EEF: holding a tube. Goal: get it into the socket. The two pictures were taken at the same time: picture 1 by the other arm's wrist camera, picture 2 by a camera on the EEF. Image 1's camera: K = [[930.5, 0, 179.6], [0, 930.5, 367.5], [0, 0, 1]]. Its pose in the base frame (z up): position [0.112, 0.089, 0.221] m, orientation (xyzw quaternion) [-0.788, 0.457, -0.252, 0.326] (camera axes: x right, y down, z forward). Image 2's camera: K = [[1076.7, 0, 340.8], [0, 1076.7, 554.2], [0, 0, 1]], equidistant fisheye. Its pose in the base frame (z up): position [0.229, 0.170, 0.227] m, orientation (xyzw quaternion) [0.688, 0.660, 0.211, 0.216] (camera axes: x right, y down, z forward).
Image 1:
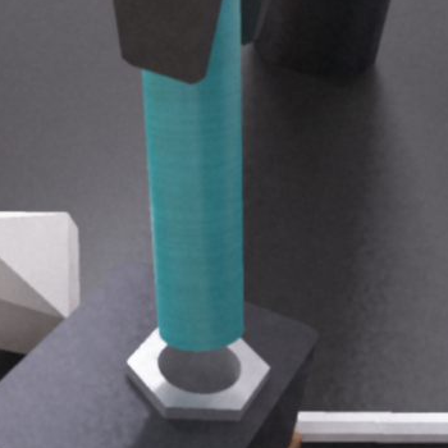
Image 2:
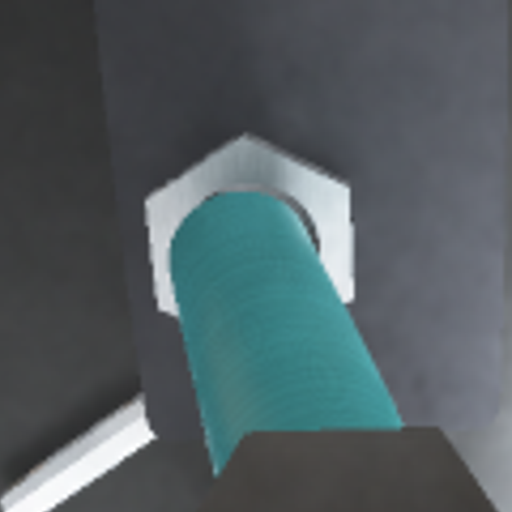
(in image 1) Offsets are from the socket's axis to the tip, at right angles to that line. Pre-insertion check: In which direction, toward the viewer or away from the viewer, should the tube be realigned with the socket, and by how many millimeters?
Away from the viewer, 3.6 mm
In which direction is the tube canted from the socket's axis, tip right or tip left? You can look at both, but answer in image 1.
right
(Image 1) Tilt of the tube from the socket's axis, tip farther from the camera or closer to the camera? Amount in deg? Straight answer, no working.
closer, 11°
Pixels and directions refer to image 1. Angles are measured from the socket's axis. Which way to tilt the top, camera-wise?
Toward the camera.
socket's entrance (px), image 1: (199, 364)
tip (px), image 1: (200, 330)
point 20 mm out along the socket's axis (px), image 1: (208, 304)
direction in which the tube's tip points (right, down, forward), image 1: [0.04, 0.87, 0.50]
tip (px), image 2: (239, 257)
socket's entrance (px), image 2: (250, 249)
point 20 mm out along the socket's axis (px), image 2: (241, 293)
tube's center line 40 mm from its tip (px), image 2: (289, 398)
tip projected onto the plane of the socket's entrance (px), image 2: (246, 227)
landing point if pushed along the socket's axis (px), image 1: (194, 373)
